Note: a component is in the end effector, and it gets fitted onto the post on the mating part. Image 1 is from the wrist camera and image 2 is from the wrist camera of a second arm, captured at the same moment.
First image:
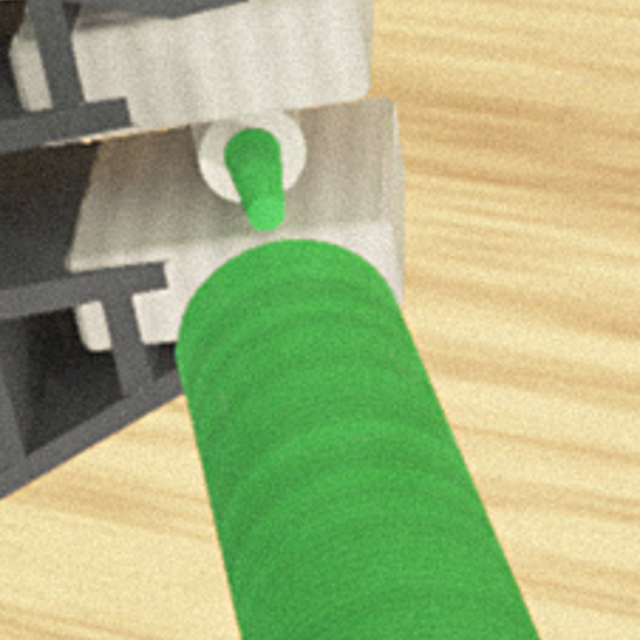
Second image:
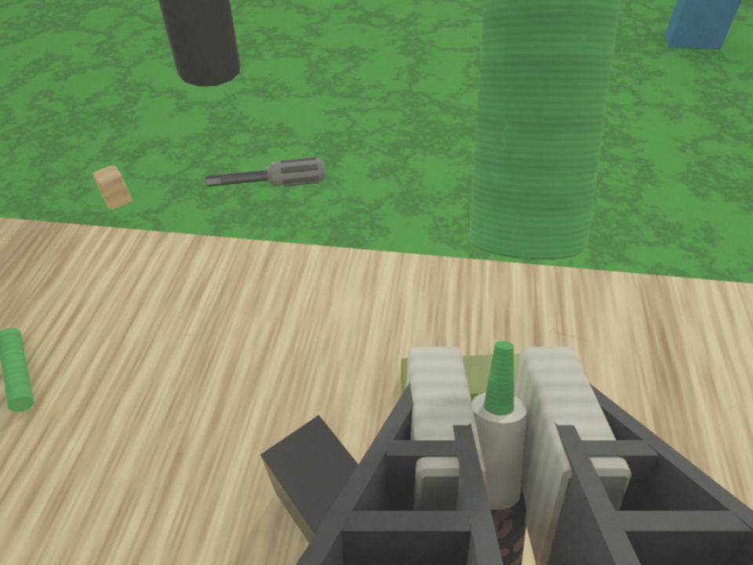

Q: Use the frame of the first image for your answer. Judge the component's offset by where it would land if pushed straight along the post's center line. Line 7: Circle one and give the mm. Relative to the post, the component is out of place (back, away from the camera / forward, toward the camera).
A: Back, away from the camera, 1.3 mm
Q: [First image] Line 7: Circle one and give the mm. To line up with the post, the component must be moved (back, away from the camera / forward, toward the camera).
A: Forward, toward the camera, 1.3 mm
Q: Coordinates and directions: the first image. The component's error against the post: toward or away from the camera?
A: Away
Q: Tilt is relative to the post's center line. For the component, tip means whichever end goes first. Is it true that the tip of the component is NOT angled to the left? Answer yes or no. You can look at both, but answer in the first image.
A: no
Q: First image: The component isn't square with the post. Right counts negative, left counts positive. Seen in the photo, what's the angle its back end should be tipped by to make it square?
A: 2.5°
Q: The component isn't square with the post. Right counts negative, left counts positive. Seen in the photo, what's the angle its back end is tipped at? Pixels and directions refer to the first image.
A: -2.5°
